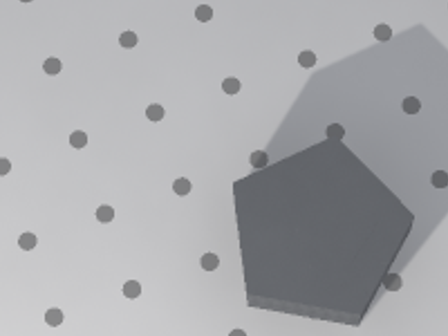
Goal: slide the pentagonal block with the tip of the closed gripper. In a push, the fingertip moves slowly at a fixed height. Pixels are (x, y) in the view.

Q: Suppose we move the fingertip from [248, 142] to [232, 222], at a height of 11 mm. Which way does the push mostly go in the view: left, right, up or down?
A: down

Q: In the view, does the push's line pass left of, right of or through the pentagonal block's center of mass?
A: Left of it

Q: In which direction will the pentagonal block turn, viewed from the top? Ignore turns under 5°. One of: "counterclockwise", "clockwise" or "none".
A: counterclockwise
